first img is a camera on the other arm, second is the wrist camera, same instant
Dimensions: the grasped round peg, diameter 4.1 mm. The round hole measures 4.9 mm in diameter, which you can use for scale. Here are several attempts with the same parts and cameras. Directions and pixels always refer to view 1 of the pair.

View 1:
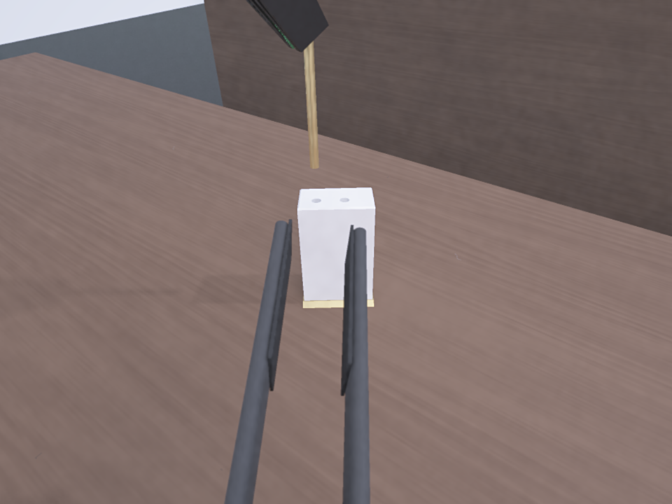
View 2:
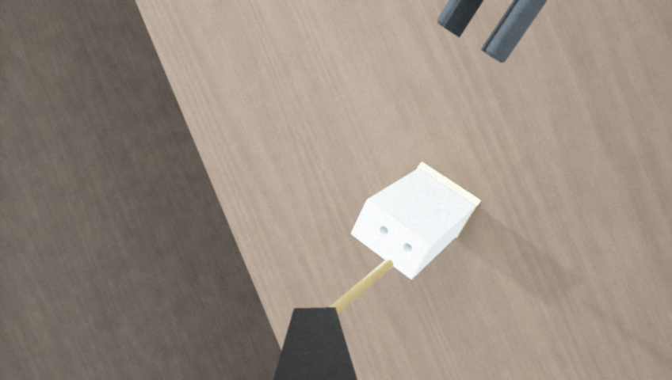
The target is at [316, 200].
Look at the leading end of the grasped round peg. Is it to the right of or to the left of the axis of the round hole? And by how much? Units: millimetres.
0.0 mm

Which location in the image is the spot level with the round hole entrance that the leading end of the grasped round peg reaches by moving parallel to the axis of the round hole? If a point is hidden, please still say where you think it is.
[316, 200]

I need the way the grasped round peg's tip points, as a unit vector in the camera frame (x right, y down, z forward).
[0.02, 0.83, 0.55]

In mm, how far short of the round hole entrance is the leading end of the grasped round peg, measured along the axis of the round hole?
17.3 mm

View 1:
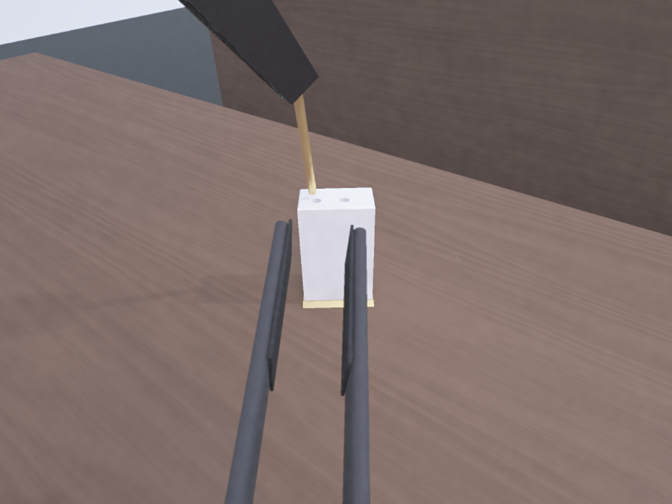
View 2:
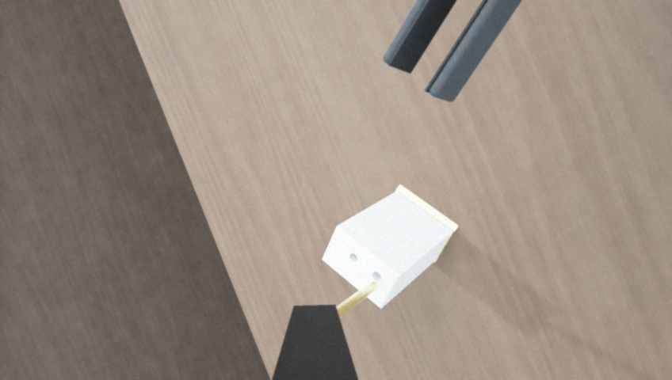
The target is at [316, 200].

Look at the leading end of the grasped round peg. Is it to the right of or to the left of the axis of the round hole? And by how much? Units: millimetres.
Left, 1.6 mm

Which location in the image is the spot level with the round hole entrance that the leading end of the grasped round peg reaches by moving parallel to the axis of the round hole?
[312, 198]

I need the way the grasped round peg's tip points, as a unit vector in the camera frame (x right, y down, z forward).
[0.08, 0.66, 0.74]

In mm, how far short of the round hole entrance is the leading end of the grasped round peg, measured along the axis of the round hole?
3.4 mm

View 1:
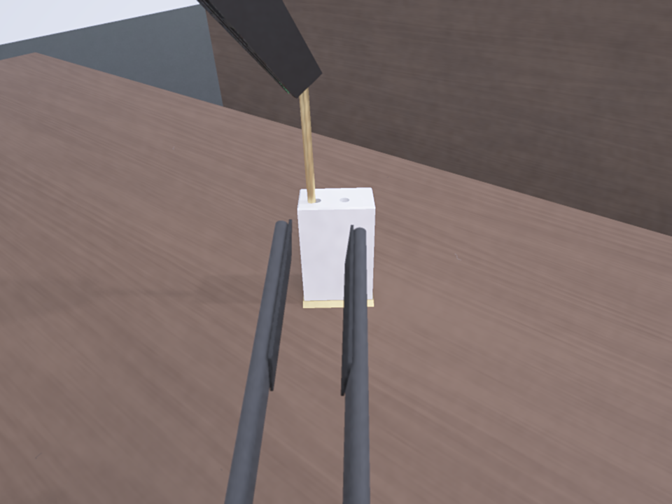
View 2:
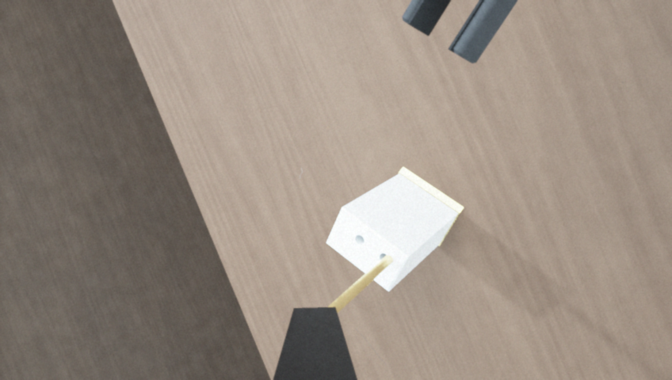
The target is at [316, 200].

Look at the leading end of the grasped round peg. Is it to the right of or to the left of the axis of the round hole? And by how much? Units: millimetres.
Left, 2.2 mm

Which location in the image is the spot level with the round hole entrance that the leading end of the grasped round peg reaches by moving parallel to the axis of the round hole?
[311, 202]

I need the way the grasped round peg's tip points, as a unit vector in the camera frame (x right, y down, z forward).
[0.04, 0.85, 0.53]

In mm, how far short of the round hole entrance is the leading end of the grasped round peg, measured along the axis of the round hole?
0.2 mm

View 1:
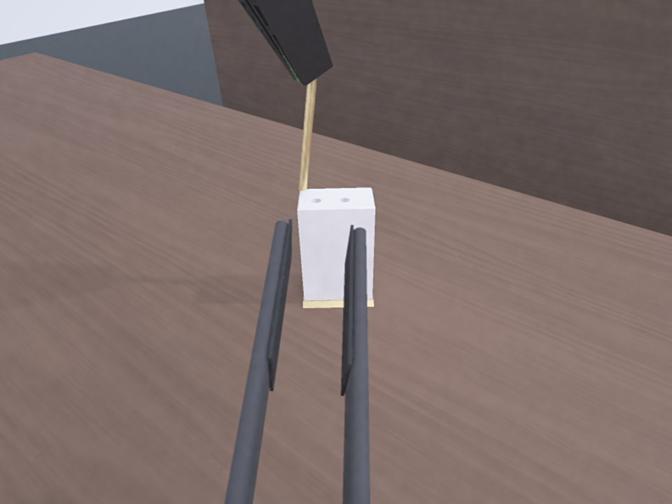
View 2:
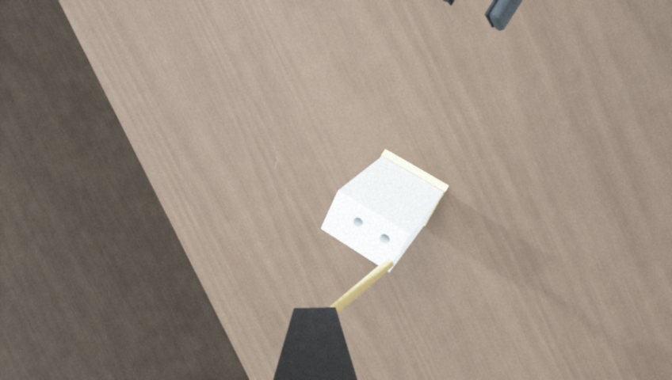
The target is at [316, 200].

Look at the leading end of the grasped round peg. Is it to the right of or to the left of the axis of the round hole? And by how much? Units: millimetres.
Left, 6.5 mm

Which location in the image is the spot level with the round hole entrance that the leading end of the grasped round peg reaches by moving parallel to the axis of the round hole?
[302, 193]

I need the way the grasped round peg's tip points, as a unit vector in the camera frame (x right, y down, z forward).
[-0.12, 0.86, 0.50]

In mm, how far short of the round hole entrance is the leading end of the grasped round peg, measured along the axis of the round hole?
2.3 mm
